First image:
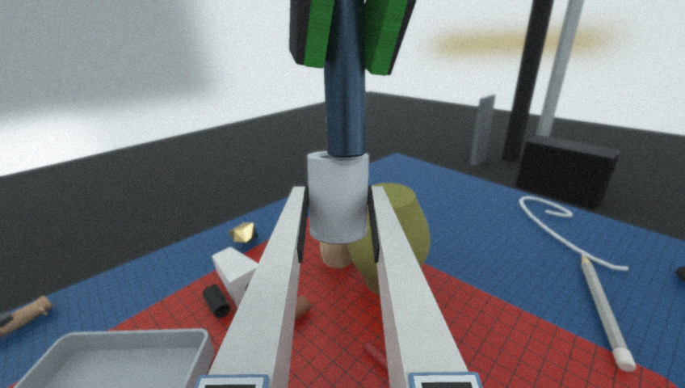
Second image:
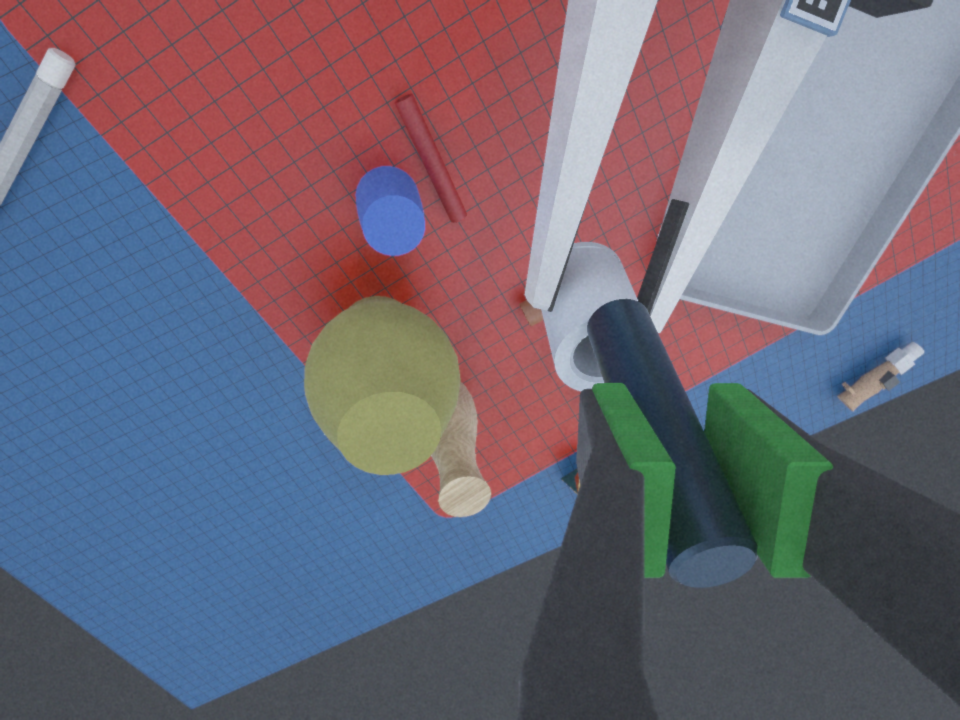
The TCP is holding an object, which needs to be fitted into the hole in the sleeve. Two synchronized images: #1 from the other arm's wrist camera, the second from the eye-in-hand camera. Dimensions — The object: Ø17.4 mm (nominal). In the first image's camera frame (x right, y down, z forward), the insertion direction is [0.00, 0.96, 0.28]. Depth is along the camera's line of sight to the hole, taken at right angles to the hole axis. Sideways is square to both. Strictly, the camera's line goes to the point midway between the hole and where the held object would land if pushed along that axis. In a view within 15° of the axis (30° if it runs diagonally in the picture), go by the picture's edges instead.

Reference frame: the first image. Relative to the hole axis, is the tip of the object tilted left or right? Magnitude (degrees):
2° right

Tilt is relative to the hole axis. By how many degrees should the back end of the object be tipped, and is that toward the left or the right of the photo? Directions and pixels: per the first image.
2°, toward the right.

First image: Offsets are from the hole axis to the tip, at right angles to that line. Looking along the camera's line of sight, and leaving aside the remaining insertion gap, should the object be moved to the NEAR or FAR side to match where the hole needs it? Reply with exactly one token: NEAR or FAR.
FAR

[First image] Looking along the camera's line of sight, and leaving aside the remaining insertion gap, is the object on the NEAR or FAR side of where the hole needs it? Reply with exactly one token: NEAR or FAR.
NEAR

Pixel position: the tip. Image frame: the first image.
(346, 154)

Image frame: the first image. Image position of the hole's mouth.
(338, 155)

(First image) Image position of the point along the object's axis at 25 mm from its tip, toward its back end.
(345, 95)

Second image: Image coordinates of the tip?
(616, 321)

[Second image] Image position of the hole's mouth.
(605, 356)

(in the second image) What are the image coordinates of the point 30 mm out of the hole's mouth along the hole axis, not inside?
(629, 431)

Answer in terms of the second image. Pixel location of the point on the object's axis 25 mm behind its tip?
(642, 384)

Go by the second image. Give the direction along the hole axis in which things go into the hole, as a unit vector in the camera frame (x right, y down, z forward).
[-0.07, -0.66, 0.75]

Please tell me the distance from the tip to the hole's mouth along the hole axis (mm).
2.5

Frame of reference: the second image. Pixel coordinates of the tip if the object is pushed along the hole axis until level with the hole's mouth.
(614, 316)

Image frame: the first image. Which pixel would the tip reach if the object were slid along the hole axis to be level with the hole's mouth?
(346, 160)

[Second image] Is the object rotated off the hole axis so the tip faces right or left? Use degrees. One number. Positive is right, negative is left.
-1

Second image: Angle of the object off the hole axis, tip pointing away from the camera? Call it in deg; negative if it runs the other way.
-2
